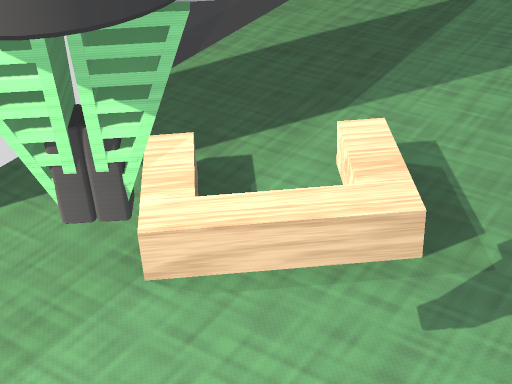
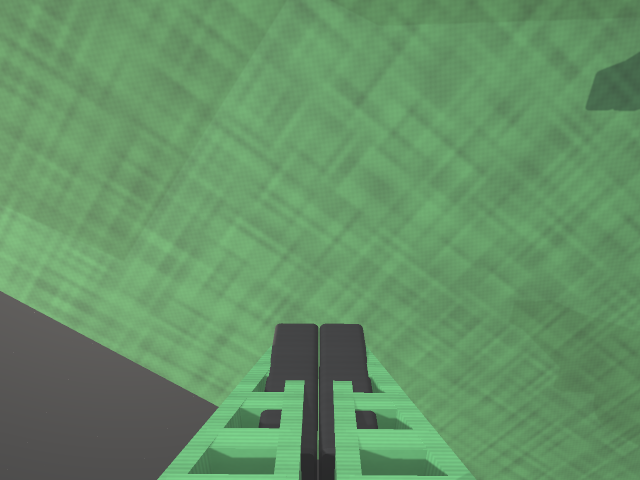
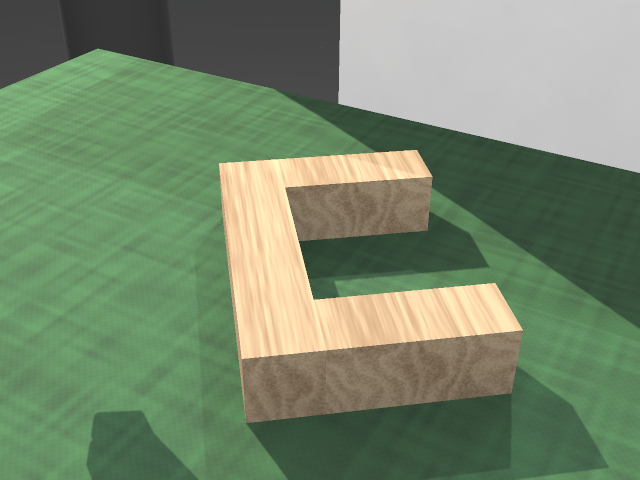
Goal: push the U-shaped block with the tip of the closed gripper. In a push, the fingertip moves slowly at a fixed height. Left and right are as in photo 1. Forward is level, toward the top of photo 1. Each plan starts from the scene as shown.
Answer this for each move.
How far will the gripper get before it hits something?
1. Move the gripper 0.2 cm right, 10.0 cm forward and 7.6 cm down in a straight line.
About 11.7 cm
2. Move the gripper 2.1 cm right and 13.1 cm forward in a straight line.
All the way
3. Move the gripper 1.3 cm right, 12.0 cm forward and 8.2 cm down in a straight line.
About 12.4 cm
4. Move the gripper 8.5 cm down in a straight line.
All the way
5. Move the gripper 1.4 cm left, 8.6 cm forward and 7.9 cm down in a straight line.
About 10.7 cm
